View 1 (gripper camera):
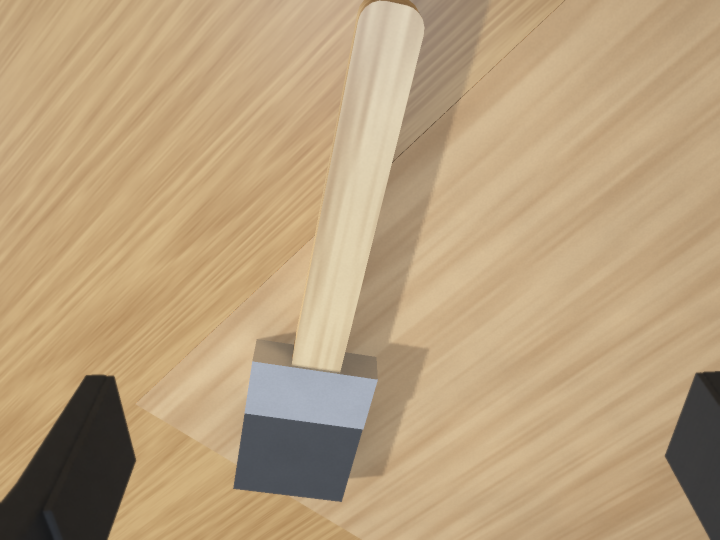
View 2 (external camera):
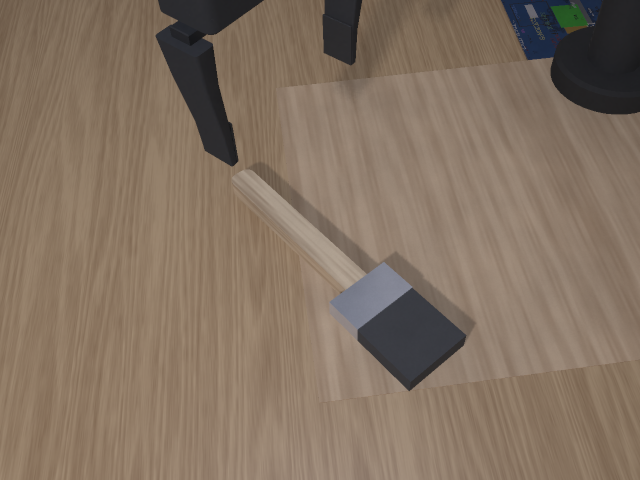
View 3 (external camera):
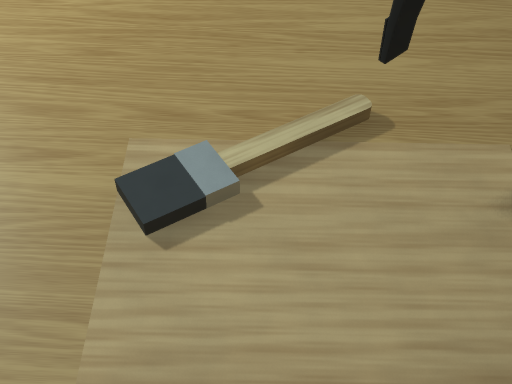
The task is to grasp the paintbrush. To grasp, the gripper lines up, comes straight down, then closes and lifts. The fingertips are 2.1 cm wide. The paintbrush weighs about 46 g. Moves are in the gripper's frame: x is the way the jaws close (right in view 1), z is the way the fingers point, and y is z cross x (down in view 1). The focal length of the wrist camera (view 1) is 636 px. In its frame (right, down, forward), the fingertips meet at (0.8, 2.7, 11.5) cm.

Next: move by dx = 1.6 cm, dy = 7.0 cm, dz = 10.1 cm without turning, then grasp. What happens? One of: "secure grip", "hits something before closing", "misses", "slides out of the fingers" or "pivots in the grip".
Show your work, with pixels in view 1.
Open fingertips: (284, 356) and (551, 354)
Their height above the table: 0.5 cm
Way in: a finger hits the paintbrush at (281, 390).
Answer: hits something before closing

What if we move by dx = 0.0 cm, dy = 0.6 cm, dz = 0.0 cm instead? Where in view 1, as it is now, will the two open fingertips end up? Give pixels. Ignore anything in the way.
(130, 444) and (667, 440)

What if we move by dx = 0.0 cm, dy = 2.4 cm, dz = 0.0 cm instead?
(148, 506) and (646, 501)

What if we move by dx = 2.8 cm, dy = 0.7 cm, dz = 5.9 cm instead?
(303, 274) and (676, 273)
